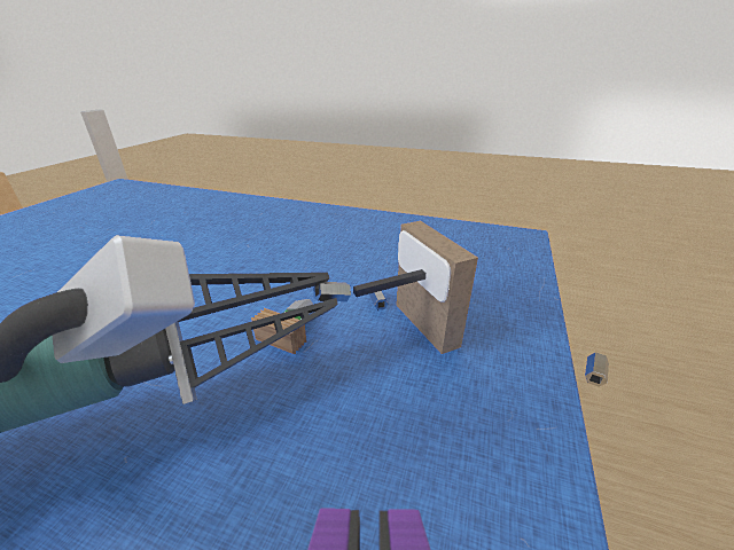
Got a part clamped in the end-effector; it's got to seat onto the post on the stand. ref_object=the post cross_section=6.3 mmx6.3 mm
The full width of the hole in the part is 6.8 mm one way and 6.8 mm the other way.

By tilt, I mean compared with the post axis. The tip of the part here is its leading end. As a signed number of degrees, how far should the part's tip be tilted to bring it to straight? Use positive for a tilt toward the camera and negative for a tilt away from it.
+12°
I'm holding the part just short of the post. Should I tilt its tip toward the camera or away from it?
Toward the camera.
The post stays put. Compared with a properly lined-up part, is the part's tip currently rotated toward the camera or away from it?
The tip is rotated 12° away from the camera.
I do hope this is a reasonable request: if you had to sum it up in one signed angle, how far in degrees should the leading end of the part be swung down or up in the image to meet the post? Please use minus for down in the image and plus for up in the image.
+15°
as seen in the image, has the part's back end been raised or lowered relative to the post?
it's been raised.
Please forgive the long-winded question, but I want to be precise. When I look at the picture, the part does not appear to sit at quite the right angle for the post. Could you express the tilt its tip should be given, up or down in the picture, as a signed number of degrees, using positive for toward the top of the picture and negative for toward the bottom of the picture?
+15°
